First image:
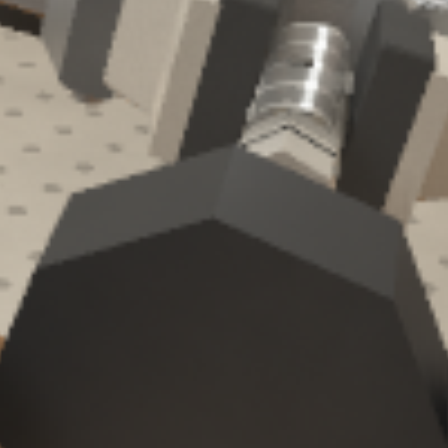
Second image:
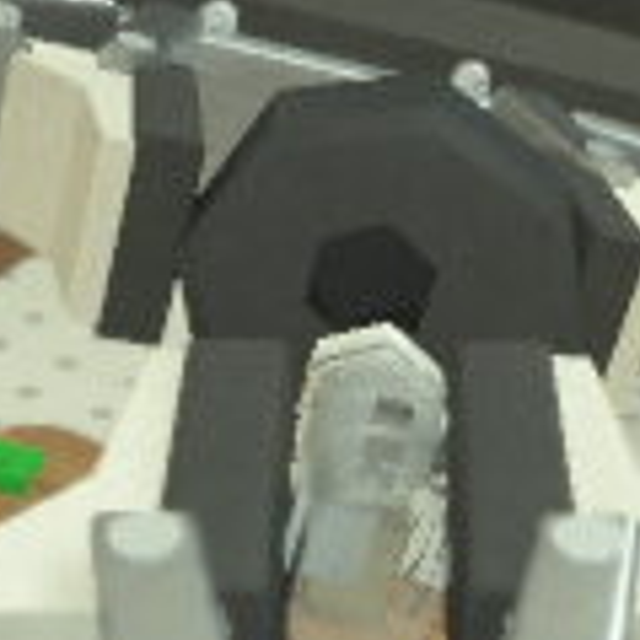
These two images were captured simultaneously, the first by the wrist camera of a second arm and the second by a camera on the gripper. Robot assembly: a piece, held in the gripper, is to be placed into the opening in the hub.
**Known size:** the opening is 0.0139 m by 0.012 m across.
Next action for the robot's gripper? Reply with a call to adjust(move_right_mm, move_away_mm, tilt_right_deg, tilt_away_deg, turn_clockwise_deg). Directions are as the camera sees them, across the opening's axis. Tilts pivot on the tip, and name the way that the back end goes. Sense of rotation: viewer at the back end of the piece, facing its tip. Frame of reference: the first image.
adjust(0.0, 0.0, 0, 0, 0)
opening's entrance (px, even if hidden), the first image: (253, 315)
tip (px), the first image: (280, 200)
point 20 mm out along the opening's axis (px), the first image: (276, 218)
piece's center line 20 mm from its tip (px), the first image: (297, 124)
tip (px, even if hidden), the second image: (369, 385)
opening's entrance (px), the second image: (370, 286)
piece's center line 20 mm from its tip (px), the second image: (369, 490)
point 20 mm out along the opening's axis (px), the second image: (369, 365)
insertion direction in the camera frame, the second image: [-0.03, -0.44, 0.90]
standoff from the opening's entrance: 24 mm
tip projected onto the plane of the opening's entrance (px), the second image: (370, 286)
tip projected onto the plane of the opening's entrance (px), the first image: (253, 315)
